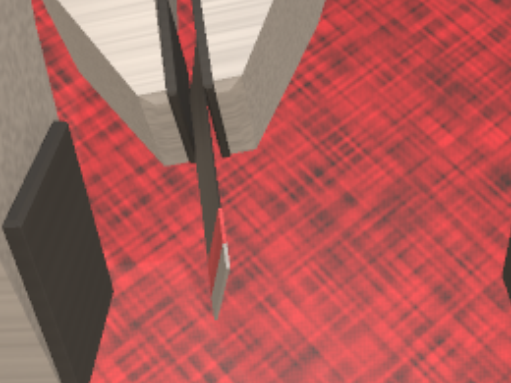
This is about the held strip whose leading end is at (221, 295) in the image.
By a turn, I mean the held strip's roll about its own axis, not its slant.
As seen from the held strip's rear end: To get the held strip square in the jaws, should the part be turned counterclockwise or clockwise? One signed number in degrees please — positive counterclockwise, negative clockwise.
-16
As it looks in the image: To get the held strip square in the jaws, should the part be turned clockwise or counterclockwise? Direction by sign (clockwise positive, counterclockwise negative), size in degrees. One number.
-16
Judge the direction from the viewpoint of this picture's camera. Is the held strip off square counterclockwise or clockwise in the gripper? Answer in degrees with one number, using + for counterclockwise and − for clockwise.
-16
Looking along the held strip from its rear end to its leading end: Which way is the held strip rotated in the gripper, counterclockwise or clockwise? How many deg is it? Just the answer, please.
counterclockwise, 16 deg
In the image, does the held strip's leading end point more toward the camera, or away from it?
toward
